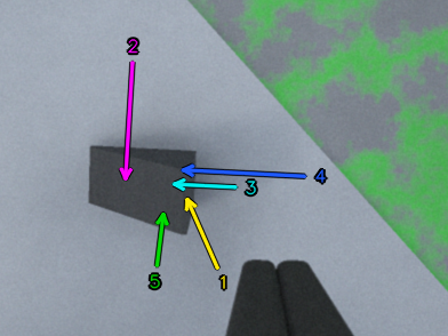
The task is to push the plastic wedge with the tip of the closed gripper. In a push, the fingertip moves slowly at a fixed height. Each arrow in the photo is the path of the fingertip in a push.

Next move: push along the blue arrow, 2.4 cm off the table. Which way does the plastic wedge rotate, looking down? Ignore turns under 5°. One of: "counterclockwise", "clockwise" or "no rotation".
counterclockwise
